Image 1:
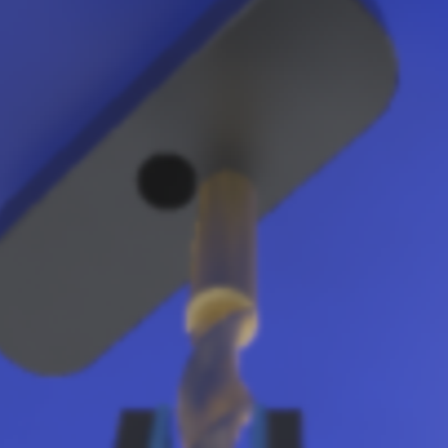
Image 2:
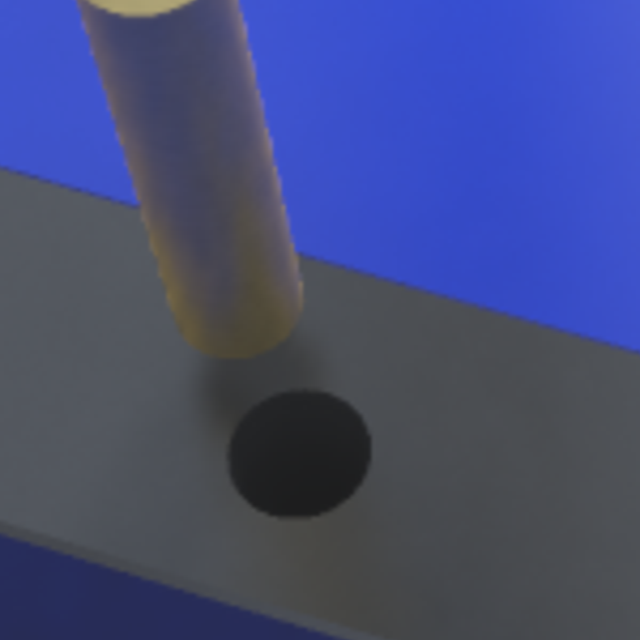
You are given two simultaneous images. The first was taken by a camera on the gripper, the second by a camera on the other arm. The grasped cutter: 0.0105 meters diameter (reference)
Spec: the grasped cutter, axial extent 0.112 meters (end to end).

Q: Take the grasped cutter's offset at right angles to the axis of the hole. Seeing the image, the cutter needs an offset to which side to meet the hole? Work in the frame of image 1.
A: The left
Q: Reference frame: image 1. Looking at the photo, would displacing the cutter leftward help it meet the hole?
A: Yes
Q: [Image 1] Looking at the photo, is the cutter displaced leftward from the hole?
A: No
